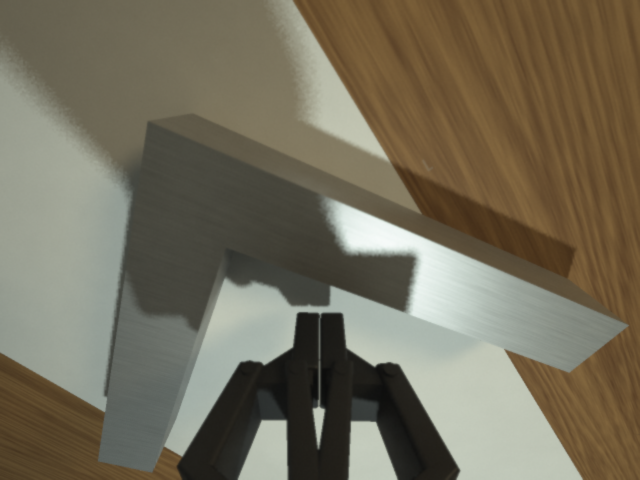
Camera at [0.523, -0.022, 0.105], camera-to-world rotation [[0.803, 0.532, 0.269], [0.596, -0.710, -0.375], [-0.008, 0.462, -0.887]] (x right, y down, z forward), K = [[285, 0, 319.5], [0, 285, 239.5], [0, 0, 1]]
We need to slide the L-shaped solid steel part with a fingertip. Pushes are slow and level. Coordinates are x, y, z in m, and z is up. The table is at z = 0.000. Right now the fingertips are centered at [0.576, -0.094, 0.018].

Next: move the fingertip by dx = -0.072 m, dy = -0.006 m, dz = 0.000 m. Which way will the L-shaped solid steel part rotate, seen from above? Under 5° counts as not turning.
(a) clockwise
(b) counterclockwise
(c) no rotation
c

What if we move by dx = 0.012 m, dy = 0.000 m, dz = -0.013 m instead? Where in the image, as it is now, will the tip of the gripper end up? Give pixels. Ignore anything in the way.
[340, 322]

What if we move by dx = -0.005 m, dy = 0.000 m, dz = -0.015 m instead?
[311, 302]

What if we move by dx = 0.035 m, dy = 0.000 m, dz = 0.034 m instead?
[402, 453]

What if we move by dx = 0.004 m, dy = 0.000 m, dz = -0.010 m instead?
[327, 319]

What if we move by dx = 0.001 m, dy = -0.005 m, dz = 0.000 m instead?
[314, 339]
